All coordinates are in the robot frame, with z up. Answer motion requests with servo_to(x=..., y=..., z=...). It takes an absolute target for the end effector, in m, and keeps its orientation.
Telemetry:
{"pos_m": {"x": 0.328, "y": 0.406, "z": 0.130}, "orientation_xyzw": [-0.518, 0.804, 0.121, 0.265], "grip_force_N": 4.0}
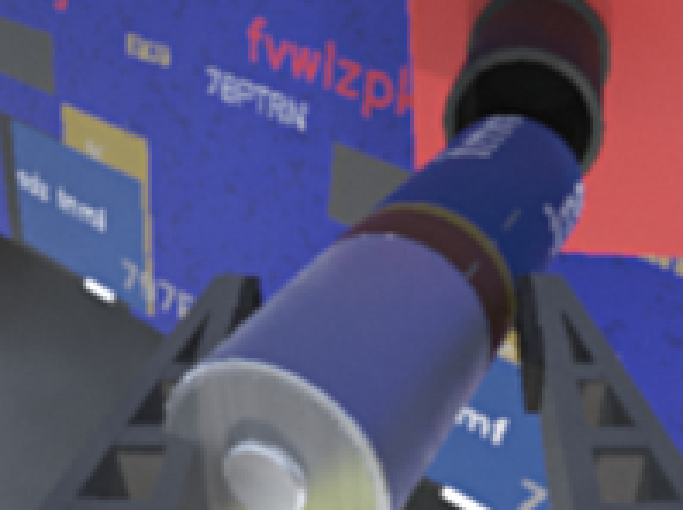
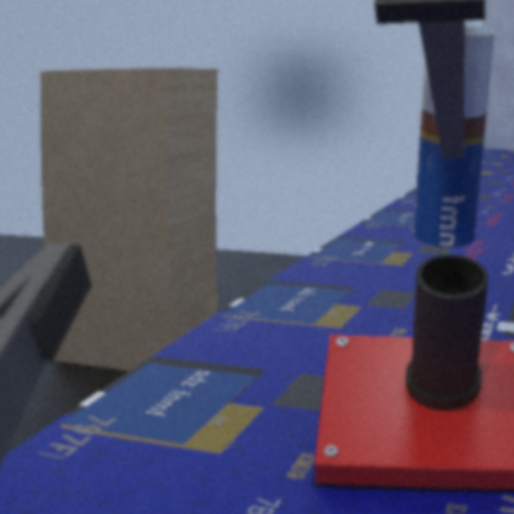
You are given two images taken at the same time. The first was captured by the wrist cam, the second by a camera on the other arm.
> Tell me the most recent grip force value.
4.0 N

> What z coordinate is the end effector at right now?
0.130 m

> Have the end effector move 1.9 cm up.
servo_to(x=0.328, y=0.406, z=0.149)
